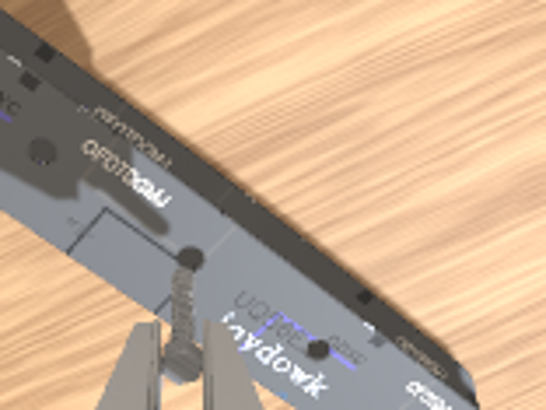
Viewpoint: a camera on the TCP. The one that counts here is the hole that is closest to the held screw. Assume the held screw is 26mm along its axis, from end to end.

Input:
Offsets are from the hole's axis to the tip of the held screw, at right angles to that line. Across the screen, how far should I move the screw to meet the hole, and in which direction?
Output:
1.2 mm to the right
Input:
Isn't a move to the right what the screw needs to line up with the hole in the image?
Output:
Yes
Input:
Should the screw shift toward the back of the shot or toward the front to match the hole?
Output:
Toward the back
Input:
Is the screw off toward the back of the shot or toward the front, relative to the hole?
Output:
Toward the front
